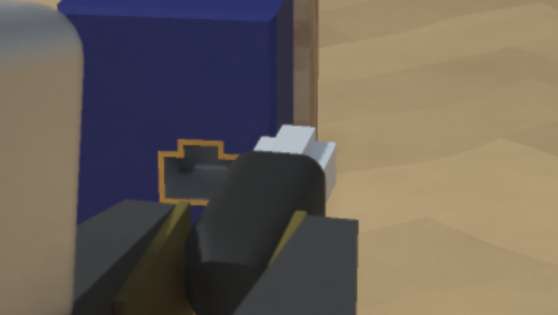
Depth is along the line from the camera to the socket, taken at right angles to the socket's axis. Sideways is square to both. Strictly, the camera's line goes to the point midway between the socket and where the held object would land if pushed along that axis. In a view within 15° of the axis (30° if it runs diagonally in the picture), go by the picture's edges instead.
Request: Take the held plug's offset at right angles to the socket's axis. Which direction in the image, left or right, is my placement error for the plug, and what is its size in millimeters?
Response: Right, 13.0 mm
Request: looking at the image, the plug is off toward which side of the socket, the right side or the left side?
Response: the right side
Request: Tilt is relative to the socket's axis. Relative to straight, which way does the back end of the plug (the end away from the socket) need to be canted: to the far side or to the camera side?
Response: Camera side
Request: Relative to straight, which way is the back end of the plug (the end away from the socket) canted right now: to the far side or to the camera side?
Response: Far side
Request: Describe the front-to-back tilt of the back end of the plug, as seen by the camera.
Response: Leaning away from the camera
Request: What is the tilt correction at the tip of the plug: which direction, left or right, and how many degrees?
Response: Left, 3°
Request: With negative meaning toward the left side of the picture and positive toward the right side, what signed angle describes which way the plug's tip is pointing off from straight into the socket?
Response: +3°
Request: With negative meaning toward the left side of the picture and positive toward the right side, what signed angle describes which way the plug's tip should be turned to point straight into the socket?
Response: -3°
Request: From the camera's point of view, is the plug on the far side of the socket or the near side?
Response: The near side
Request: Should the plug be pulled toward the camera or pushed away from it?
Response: pushed
